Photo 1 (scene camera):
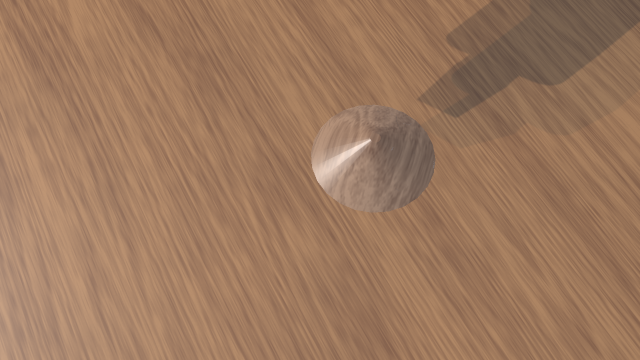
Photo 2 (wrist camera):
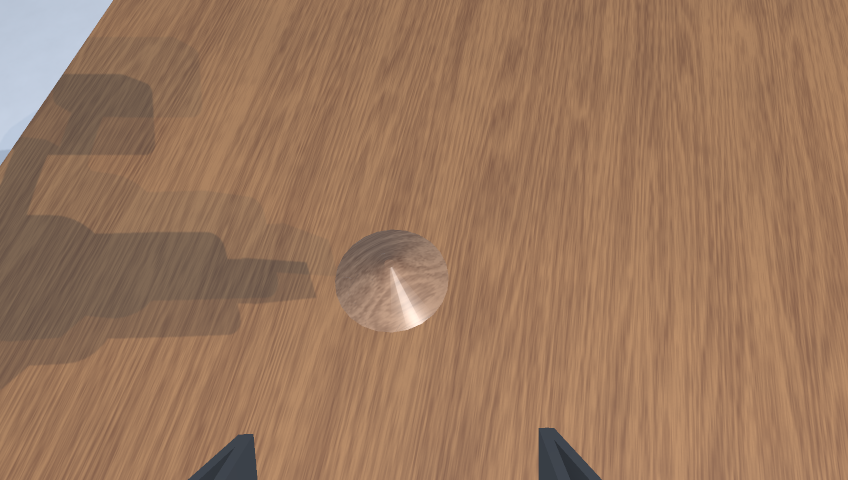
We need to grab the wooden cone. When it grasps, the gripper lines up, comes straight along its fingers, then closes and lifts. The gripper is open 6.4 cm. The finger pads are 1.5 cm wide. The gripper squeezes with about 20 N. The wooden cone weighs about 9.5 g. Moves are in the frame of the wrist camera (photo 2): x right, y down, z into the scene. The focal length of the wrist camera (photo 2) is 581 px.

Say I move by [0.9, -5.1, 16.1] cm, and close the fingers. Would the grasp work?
No.

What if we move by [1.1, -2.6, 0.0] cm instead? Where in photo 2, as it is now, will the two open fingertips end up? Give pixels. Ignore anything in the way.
[305, 350] and [588, 343]

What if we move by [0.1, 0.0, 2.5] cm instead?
[286, 428] and [524, 422]

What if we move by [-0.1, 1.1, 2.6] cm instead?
[280, 467] and [515, 462]

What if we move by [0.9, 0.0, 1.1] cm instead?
[305, 446] and [566, 440]

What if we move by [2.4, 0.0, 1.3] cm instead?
[367, 443] and [625, 438]

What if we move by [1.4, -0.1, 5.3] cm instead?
[347, 395] and [548, 390]
